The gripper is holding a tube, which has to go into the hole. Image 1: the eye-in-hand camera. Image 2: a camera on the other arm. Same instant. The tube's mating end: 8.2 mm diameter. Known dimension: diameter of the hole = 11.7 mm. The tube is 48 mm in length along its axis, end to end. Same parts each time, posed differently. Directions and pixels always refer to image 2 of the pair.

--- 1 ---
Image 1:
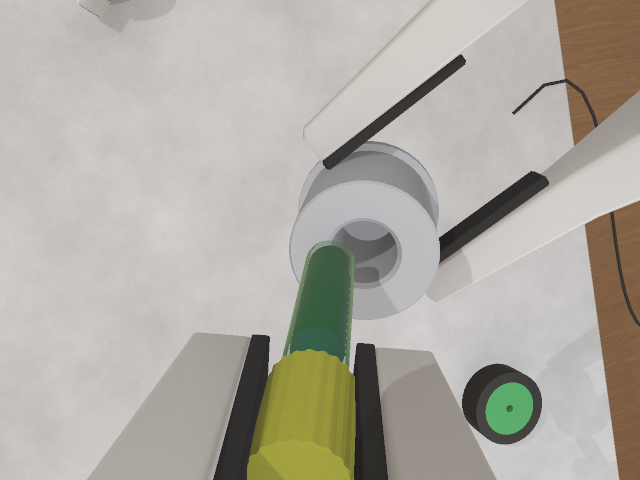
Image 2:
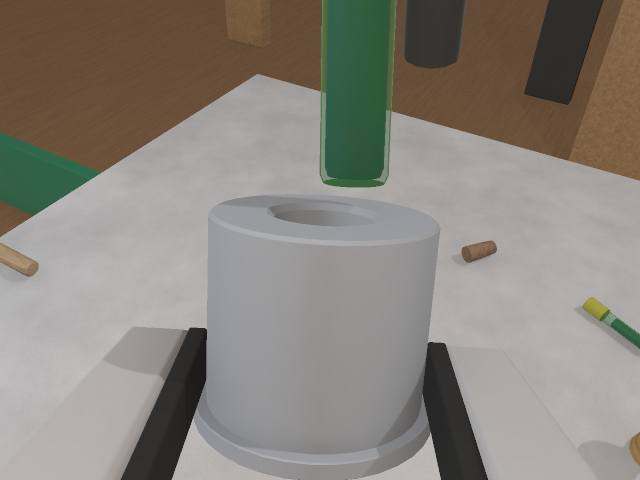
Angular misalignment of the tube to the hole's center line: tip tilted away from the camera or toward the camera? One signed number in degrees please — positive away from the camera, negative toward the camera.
0
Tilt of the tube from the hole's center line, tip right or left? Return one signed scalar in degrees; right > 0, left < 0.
+2
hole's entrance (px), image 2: [324, 213]

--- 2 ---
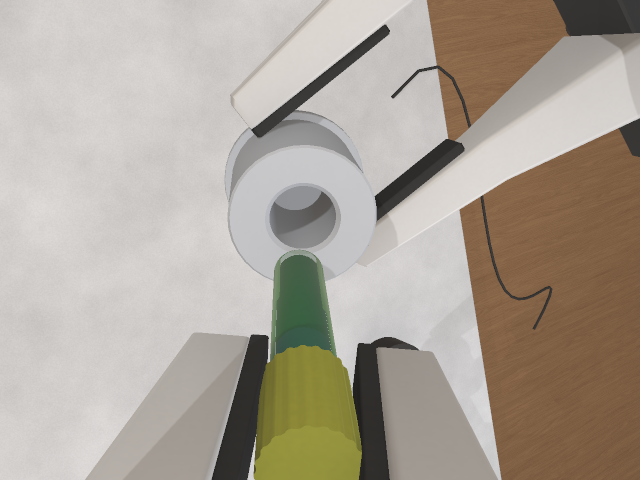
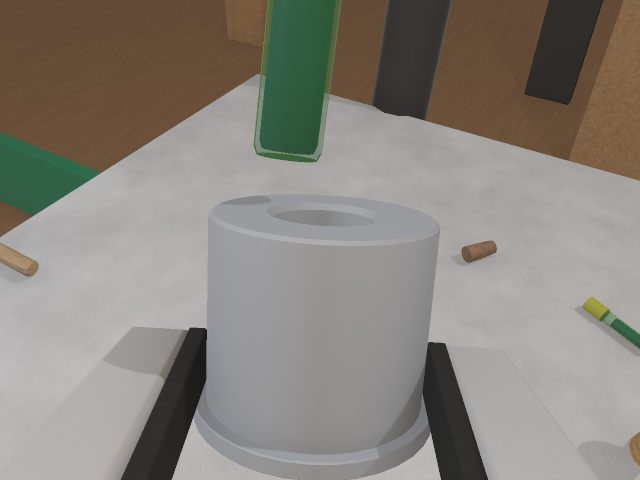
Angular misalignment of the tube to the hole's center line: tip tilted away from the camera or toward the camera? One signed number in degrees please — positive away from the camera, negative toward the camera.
0
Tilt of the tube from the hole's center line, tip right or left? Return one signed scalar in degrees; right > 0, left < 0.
-4
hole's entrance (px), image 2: [324, 213]

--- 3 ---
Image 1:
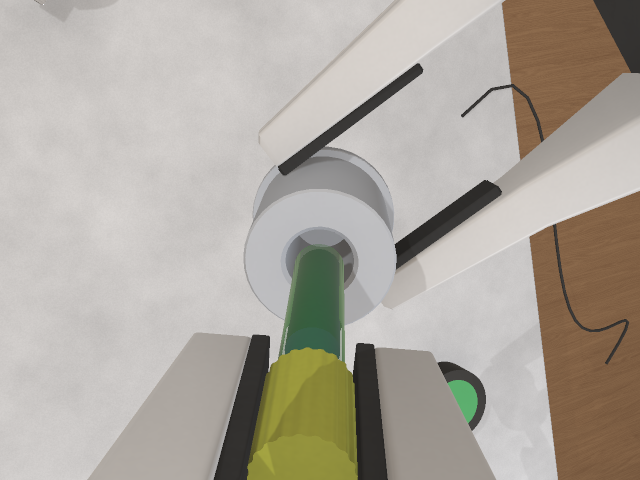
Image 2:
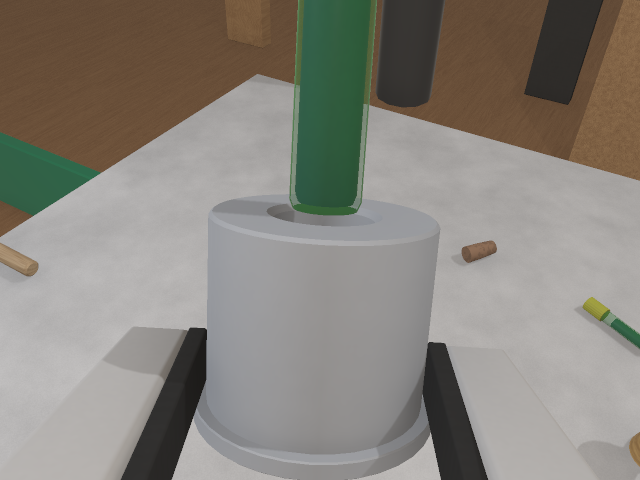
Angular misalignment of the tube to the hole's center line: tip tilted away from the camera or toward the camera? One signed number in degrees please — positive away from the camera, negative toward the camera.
0
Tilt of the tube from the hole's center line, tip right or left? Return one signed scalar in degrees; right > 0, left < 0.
0
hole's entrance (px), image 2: [324, 213]

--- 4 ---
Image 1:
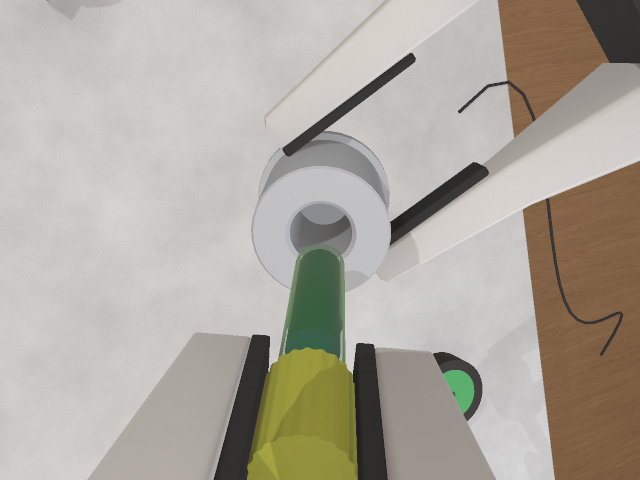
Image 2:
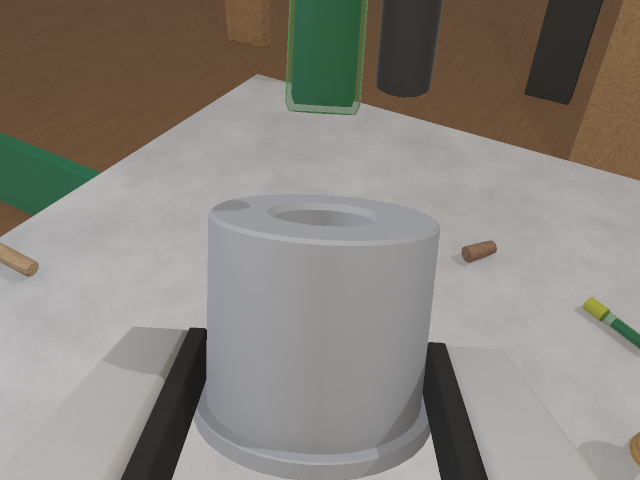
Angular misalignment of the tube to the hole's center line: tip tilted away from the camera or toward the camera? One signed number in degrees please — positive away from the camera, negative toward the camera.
0
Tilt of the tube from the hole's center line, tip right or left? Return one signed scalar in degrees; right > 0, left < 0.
0
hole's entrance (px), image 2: [324, 213]
